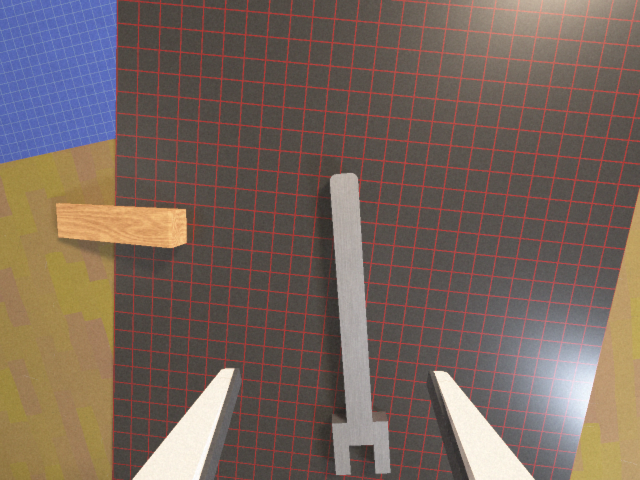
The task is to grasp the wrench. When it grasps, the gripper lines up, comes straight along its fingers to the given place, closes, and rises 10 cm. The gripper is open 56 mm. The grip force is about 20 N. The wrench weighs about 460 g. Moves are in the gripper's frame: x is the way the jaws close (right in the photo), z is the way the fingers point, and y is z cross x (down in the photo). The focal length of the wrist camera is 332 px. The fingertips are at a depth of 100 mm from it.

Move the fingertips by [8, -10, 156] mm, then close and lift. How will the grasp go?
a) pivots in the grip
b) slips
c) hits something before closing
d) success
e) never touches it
a
